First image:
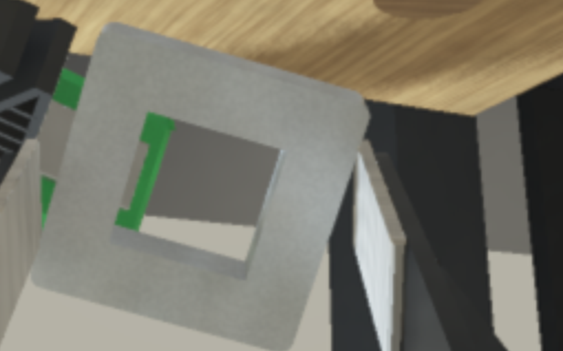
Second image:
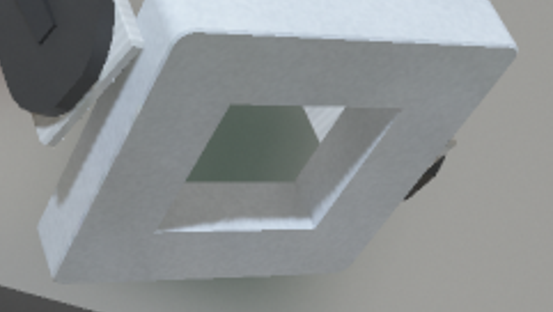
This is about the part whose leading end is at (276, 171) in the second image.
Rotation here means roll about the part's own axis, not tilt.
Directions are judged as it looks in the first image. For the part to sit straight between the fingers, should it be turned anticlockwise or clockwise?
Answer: Anticlockwise
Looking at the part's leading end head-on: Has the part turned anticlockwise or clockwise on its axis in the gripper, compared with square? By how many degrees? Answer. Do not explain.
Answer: 17° anticlockwise
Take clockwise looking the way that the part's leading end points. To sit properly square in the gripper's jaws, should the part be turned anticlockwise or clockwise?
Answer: Anticlockwise
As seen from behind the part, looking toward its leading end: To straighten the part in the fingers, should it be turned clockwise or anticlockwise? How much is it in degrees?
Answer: 17° anticlockwise
